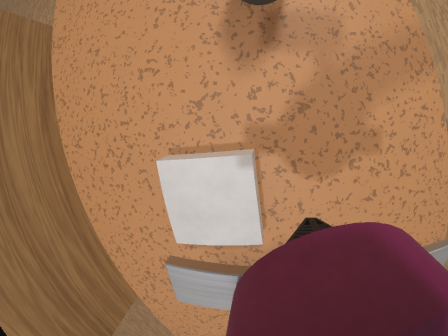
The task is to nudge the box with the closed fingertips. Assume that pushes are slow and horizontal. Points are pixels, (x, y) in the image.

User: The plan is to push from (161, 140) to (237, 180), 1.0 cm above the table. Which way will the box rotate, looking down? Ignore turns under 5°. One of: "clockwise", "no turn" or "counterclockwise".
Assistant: clockwise
